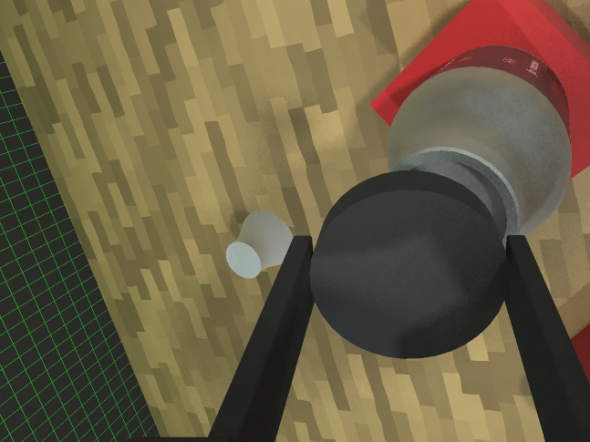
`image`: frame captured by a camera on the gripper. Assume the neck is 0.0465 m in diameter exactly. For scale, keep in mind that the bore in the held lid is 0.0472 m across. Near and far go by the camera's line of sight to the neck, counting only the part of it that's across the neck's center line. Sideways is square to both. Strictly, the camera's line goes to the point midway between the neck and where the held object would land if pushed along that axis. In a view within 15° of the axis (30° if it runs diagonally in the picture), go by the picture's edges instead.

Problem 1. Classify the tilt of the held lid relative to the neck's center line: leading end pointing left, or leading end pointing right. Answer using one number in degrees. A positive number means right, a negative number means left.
-17

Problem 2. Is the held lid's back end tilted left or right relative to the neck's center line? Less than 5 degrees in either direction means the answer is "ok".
Right

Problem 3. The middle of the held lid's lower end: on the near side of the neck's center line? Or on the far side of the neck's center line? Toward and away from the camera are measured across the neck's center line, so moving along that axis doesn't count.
Far side

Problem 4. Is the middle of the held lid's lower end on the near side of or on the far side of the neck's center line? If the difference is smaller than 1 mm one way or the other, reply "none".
Far side
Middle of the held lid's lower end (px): (409, 253)
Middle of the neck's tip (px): (447, 214)
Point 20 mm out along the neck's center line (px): (431, 248)
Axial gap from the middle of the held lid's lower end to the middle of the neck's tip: 24.1 mm
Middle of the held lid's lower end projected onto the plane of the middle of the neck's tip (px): (431, 212)
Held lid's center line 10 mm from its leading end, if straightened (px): (397, 274)
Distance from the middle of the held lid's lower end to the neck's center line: 5.4 mm
